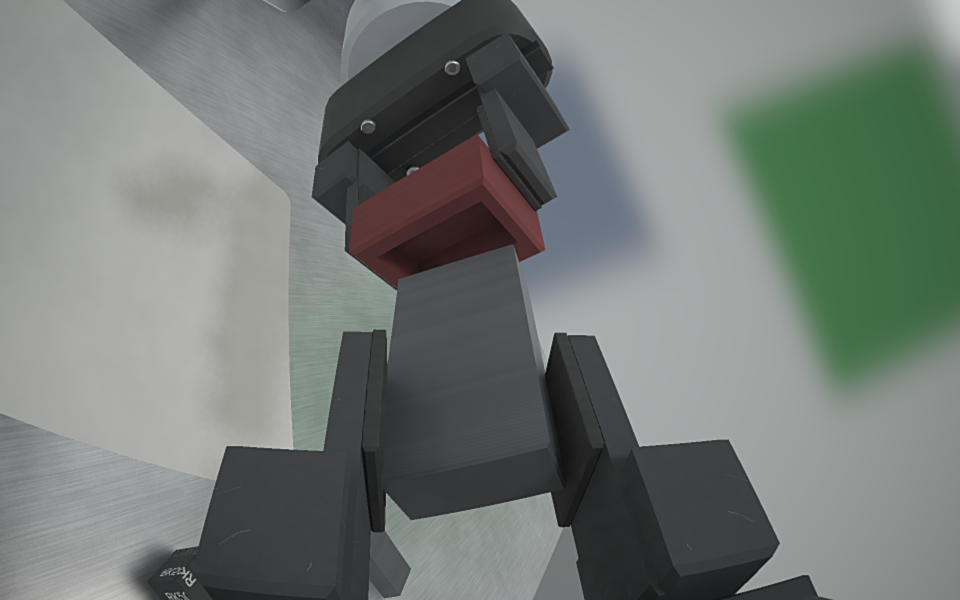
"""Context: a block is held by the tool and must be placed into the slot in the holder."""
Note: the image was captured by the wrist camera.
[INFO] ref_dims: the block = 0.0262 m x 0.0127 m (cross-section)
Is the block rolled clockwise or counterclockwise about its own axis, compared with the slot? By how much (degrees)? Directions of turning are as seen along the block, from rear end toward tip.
Clockwise, 15°
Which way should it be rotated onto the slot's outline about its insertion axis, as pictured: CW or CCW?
CCW
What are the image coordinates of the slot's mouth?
x=446, y=249
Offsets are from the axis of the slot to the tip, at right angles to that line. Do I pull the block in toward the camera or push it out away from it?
Push it out away from the camera, 2 mm.
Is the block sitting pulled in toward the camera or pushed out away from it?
Pulled in toward the camera, 2 mm.
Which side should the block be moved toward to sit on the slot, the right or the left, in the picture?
left
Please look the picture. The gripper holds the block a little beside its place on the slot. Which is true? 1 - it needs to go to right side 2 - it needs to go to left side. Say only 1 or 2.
2
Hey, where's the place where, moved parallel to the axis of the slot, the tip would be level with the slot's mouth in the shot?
x=461, y=242
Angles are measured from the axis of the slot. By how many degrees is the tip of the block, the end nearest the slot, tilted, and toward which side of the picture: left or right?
2° to the right
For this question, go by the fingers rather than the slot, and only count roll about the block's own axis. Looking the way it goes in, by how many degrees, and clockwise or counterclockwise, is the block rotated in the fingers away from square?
It's rotated 24° counterclockwise away from square.
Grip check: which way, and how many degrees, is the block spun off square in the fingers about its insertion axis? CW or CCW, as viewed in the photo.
CCW 24°
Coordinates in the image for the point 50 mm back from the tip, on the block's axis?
x=472, y=472
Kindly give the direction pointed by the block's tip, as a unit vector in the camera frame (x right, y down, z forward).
[-0.04, -0.60, 0.80]
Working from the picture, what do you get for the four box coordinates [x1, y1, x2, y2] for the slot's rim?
[376, 201, 518, 290]
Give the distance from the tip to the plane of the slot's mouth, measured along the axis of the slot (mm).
12 mm
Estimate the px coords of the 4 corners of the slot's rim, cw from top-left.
x=376, y=257, x=481, y=201, x=518, y=242, x=418, y=290
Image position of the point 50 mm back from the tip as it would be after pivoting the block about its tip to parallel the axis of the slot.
x=482, y=507
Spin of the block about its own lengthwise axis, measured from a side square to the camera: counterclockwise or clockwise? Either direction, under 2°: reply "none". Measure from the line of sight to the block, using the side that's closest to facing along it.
Counterclockwise
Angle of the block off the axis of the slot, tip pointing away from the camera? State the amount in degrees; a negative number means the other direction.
+16
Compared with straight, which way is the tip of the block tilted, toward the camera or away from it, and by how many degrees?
Away from the camera, 16°
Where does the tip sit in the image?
x=464, y=283
